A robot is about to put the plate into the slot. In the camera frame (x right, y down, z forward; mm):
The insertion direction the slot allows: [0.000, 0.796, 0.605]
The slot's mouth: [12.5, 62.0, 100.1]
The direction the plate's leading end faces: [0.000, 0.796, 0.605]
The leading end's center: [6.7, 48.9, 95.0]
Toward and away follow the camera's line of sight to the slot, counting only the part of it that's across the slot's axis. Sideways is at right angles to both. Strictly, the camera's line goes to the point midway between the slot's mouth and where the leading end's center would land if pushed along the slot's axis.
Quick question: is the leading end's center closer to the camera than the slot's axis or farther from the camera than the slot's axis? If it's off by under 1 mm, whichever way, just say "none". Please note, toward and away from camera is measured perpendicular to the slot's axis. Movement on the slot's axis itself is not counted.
Farther
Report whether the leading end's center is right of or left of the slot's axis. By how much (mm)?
6.6 mm left
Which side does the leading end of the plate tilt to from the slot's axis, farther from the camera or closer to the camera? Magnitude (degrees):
0 degrees
